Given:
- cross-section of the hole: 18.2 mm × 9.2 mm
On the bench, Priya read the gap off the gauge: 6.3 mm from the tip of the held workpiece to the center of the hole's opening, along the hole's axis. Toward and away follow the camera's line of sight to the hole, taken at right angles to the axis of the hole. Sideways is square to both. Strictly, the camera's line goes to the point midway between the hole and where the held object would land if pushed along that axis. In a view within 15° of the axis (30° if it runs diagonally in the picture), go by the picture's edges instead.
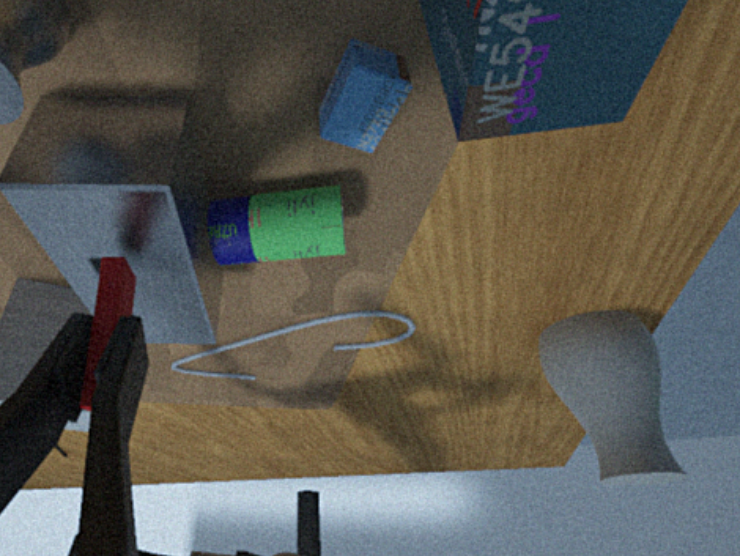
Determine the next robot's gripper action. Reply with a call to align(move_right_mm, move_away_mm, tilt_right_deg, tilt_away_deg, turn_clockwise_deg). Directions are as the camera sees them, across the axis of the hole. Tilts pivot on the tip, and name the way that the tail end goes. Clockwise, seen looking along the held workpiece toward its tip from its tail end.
align(-2.4, 15.4, -7, -7, -4)
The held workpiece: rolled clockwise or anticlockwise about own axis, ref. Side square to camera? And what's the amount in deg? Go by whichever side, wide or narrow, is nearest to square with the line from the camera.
18 deg anticlockwise
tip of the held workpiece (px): x=120, y=268
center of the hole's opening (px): x=110, y=274
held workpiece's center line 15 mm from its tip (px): x=114, y=312
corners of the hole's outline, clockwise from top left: x=87, y=258, x=114, y=259, x=130, y=289, x=106, y=288
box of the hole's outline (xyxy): [87, 258, 130, 289]
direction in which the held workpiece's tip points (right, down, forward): [-0.02, -0.92, 0.39]
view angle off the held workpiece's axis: 64 deg
